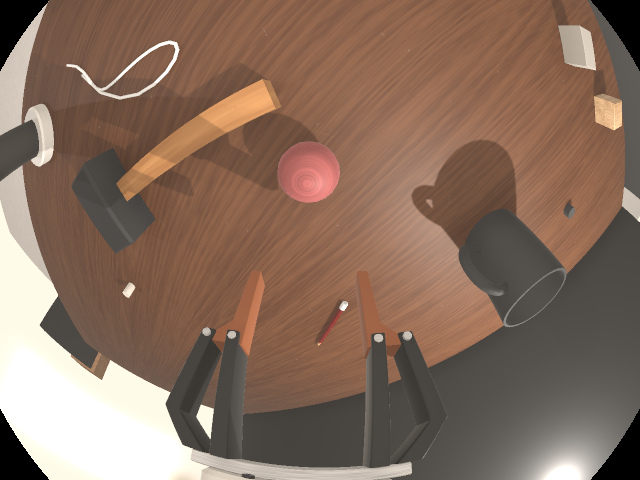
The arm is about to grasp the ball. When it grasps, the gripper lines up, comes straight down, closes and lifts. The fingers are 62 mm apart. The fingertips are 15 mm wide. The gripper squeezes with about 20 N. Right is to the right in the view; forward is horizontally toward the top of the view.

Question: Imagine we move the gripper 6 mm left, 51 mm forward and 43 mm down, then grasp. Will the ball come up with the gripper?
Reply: Yes

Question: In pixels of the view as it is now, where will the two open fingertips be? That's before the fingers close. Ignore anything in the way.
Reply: (257, 181) and (346, 179)

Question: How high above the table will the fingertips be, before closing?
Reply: 26 mm

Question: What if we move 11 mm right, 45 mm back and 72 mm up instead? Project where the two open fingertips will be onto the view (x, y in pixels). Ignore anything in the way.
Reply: (276, 404) and (373, 404)

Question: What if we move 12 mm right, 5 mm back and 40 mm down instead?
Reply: (287, 247) and (364, 247)

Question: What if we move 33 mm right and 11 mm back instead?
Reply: (312, 291) and (399, 289)

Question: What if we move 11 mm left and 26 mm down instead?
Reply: (256, 253) and (338, 253)
